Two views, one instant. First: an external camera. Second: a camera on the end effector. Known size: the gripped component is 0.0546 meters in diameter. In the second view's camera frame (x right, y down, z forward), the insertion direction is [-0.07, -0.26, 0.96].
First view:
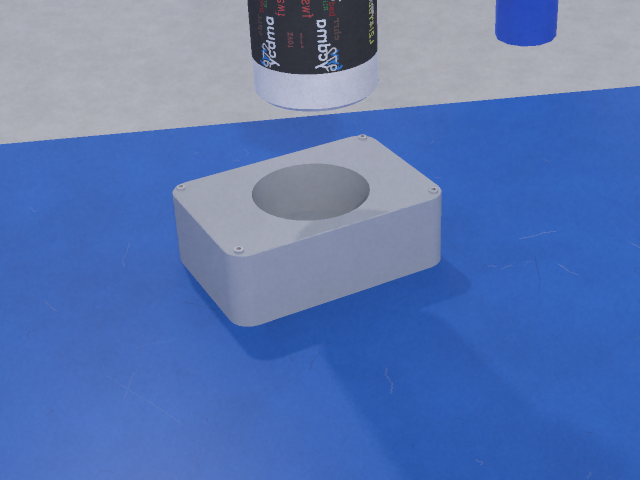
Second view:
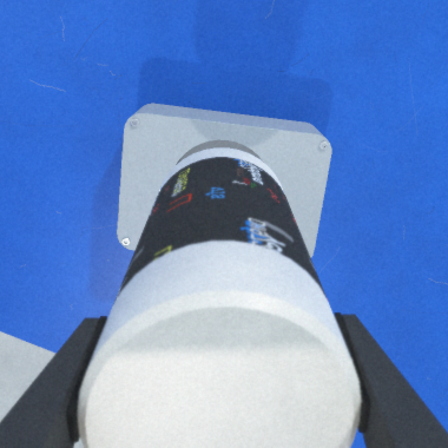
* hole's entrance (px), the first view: x=310, y=190
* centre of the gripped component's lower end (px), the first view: x=316, y=87
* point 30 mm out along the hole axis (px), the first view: x=307, y=133
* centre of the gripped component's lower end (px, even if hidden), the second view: x=221, y=209
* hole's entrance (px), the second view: x=220, y=190
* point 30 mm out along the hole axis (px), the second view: x=220, y=209
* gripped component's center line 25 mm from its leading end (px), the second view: x=221, y=232
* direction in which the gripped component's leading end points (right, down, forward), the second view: [-0.08, -0.26, 0.96]
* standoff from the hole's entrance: 56.5 mm
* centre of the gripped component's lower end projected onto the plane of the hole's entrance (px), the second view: x=222, y=172
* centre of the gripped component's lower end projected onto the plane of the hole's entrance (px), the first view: x=321, y=199
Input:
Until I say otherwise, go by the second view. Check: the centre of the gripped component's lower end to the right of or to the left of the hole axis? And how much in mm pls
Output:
right, 0.5 mm
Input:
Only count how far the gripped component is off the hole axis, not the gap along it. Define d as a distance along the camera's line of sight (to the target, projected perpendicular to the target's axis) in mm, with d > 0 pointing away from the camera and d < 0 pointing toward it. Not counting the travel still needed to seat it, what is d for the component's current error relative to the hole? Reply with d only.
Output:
-9.9
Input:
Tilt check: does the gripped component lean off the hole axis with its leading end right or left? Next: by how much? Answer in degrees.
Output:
0°
